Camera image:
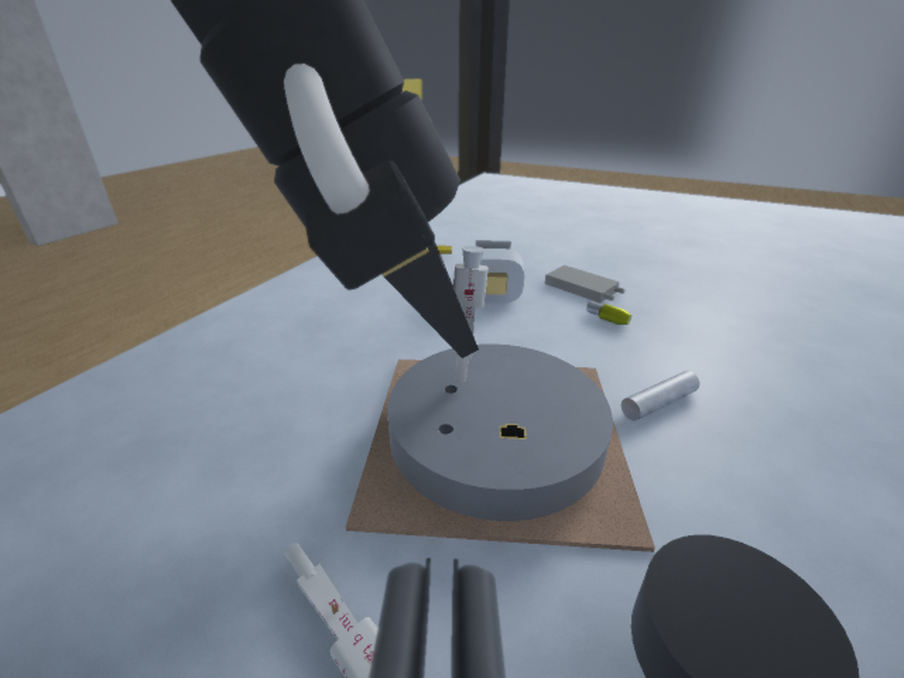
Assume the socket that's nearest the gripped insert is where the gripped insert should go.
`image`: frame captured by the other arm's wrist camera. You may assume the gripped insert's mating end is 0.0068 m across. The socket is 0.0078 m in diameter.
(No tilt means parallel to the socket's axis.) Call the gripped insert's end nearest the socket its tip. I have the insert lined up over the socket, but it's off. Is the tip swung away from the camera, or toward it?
Toward the camera.
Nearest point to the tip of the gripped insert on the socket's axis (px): (450, 382)
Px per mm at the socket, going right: 1.6
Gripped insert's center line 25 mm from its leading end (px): (464, 343)
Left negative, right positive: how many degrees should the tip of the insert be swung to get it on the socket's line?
4°
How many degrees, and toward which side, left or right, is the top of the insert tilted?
4 degrees, right
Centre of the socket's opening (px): (450, 389)
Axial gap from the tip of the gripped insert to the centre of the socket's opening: 4.7 mm
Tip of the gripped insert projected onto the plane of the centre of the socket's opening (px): (460, 386)
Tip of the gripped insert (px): (460, 380)
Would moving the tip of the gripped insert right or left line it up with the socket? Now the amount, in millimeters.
5.8 mm left
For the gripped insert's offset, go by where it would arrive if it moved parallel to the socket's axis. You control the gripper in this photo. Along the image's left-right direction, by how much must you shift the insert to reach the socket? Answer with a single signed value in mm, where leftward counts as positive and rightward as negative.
+5.8 mm
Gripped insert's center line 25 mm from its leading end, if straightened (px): (461, 345)
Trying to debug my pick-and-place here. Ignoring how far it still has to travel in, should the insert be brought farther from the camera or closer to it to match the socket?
Closer
